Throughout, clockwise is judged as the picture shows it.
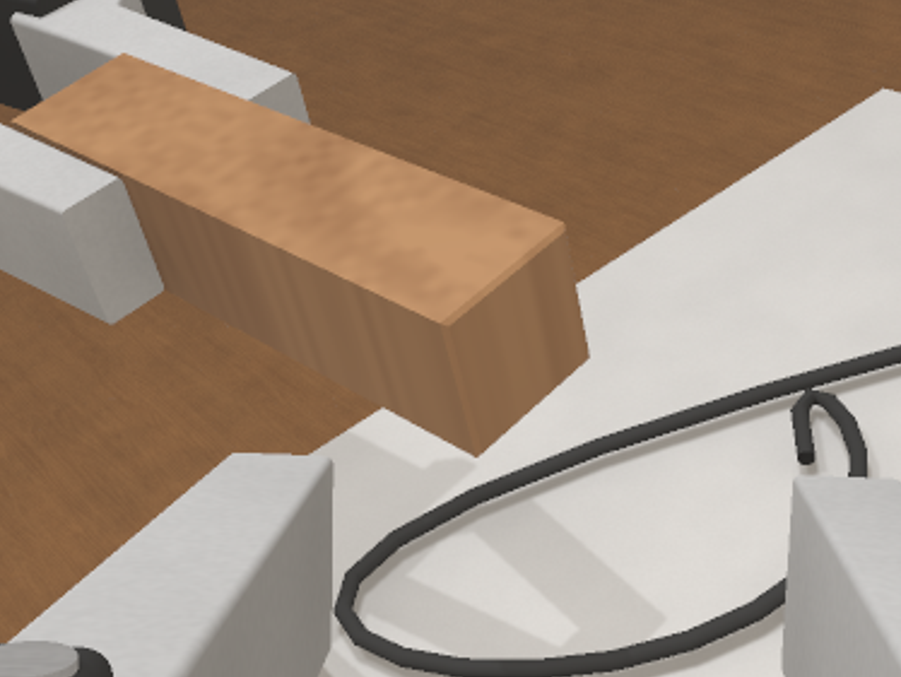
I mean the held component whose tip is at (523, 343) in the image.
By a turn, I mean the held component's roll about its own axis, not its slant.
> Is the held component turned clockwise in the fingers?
no
